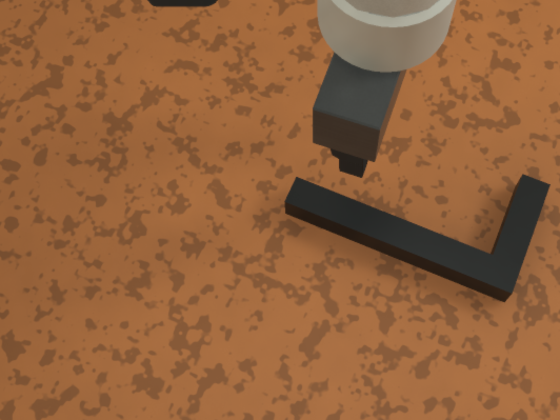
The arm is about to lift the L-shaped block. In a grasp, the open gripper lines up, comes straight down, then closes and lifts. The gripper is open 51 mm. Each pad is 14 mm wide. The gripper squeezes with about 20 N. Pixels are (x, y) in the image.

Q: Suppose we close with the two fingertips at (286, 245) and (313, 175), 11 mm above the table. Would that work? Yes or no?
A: Yes
